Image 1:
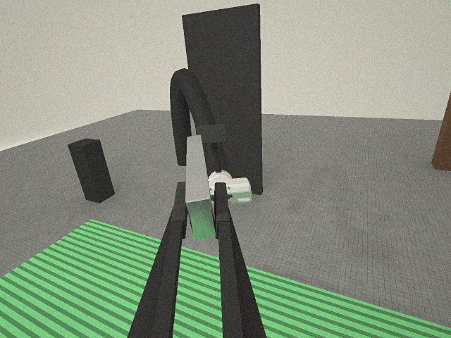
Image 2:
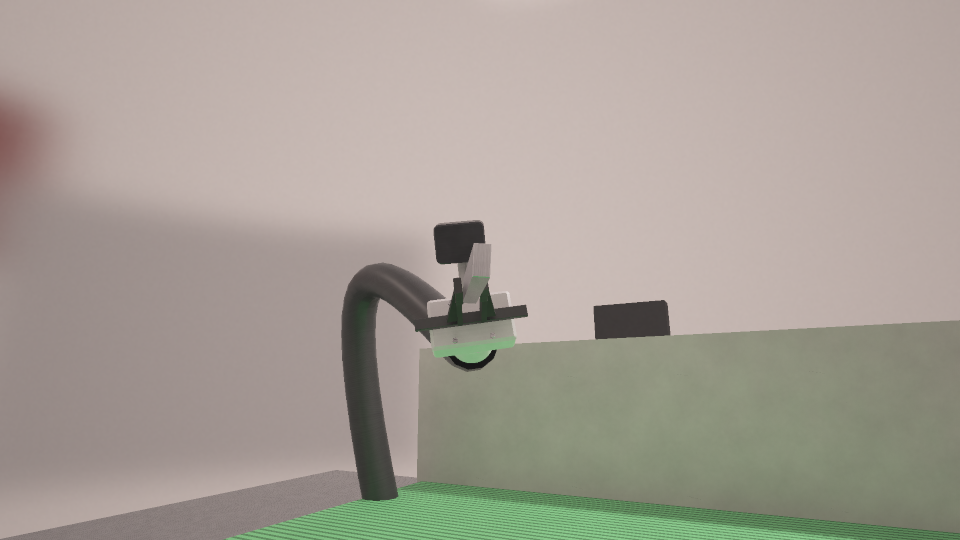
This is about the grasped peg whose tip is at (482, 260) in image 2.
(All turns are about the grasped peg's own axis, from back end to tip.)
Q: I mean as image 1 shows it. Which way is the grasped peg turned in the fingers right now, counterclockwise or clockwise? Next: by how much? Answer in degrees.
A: 11° counterclockwise
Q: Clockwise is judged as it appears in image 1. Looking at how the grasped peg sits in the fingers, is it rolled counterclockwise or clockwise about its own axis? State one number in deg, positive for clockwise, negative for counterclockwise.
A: -11
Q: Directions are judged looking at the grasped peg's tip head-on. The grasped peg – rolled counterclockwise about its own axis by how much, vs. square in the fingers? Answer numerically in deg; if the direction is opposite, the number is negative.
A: -11
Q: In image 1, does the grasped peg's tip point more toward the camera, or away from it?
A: away
